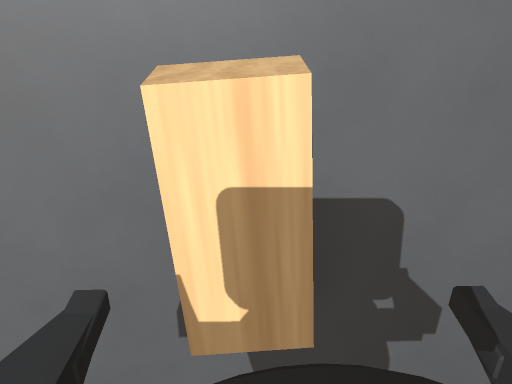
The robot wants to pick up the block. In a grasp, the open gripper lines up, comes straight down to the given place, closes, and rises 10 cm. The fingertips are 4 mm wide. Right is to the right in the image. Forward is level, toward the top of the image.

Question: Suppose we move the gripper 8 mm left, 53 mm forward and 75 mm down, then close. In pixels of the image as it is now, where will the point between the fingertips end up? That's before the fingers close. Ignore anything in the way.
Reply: [245, 41]

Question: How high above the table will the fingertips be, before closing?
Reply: 15 mm

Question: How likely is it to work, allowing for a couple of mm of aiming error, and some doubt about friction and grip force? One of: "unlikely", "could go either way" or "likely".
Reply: unlikely

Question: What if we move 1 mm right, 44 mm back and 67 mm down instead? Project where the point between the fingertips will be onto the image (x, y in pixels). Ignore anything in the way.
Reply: [268, 273]

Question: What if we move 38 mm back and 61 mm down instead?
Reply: [267, 271]
